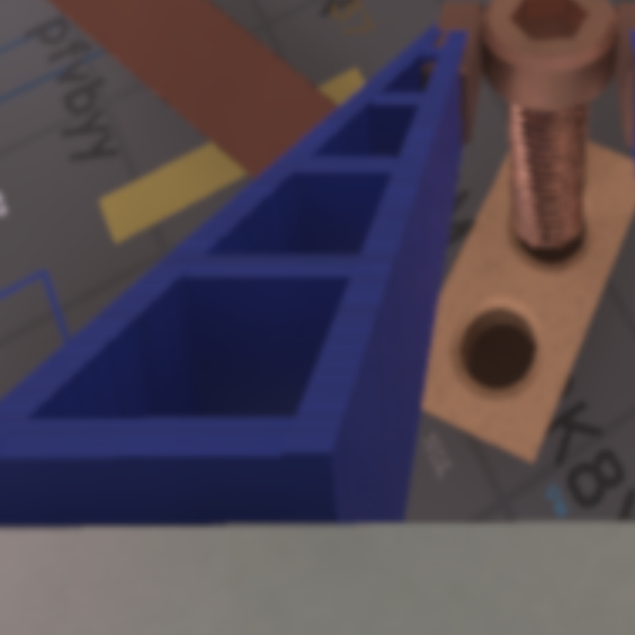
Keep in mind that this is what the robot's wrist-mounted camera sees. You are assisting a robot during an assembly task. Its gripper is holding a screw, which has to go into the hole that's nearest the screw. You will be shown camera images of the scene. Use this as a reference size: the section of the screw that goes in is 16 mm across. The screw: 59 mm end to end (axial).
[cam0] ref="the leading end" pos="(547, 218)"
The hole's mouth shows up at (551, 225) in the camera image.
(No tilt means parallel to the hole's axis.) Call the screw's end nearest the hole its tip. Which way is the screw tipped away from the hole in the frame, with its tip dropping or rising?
dropping
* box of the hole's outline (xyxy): [515, 189, 588, 262]
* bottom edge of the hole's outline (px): (551, 262)
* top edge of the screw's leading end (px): (548, 191)
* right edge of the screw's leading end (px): (580, 218)
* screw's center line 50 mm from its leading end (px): (549, 53)
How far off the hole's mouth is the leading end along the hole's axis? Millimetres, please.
Hard to tell from nearly end-on: probably 2 to 24 mm. A look from the side would help.
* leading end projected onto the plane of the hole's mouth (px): (547, 225)
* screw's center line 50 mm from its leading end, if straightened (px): (552, 155)
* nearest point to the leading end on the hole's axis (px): (552, 218)
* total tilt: 24.1 degrees
